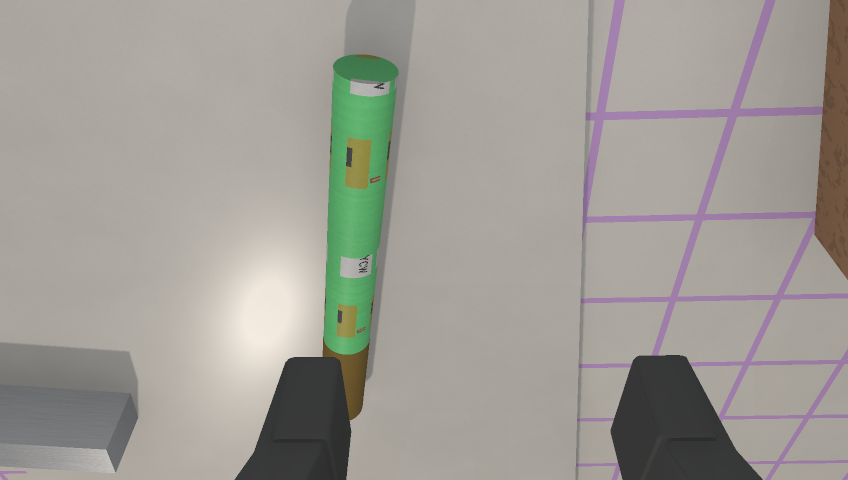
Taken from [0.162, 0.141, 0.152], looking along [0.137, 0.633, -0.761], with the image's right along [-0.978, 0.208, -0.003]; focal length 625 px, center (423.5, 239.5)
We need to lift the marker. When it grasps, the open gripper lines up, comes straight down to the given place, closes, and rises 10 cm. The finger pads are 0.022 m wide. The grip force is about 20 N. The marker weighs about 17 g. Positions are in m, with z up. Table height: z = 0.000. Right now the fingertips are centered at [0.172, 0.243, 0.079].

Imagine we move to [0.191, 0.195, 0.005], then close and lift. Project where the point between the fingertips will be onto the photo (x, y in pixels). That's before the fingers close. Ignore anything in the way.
[354, 31]

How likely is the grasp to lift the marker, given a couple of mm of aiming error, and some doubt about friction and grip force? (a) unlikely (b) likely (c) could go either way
b
